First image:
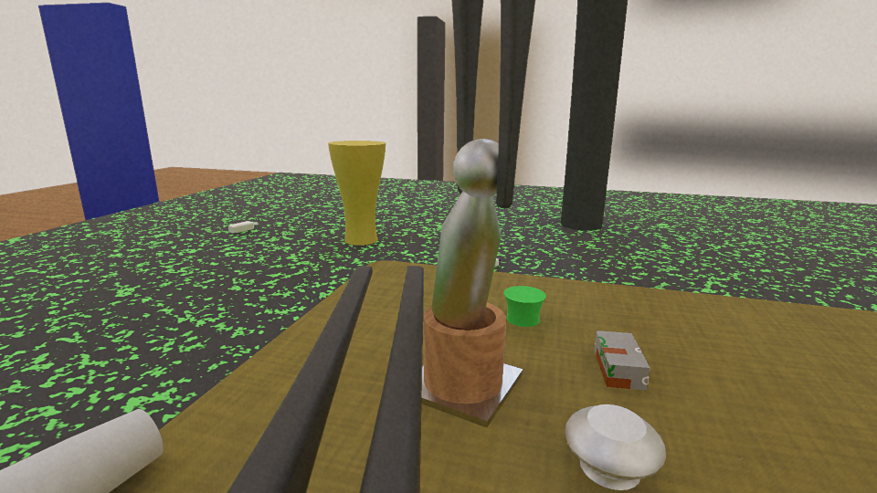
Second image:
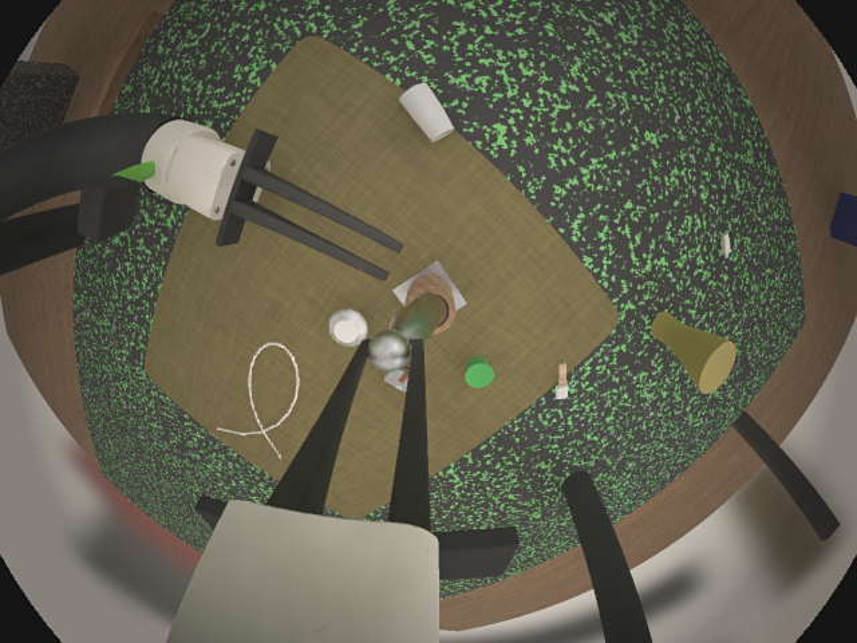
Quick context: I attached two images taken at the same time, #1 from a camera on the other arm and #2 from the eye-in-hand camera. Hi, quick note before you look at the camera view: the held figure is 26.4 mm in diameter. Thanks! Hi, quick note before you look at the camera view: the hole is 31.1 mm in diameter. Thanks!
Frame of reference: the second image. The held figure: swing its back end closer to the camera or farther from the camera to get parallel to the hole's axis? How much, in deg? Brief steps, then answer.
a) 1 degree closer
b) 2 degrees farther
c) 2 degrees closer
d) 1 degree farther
Leading end at (430, 308)
50 mm back along its center line: (406, 333)
If it were straight, that would be at (429, 337)
The difference has a component of 2.5 px closer to the camera
At about 1.45 px/mm, that's 2.5 / 1.45 = 1.7 mm
Its back end leans asin(1.7 / 50) = 2° that way, so its leading end points farther from the camera
Answer: b

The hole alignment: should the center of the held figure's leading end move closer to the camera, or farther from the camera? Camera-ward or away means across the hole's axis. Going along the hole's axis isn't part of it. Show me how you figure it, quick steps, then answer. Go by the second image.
The second image: leading end at (430, 308), hole at (429, 311)
The first image: leading end at (457, 309), hole at (464, 315)
Let g be the gap along the axis, d the offset away from the second image's camera, and s the offset to the right in the second image
s ≈ 0.2 mm
In the second image it looks -2.3 mm out along the axis: 0.36 g + 0.93 d = -2.3
In the first image it looks 2.7 mm out along the axis: 0.9 g + 0.22 d + 0.38 s = 2.7
Solving: g = 3.9 mm, d = -4.0 mm
Answer: farther
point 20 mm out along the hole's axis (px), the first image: (466, 278)
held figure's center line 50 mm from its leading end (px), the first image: (472, 223)
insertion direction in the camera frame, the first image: [-0.01, 0.96, 0.29]
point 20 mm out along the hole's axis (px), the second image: (429, 321)
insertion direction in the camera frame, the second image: [0.01, -0.39, 0.92]
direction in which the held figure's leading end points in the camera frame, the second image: [0.30, -0.34, 0.89]
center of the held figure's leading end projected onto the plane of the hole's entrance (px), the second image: (430, 306)
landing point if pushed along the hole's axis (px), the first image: (457, 316)

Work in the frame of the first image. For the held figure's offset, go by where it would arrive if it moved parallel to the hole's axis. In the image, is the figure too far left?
Yes

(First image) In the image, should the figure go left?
No
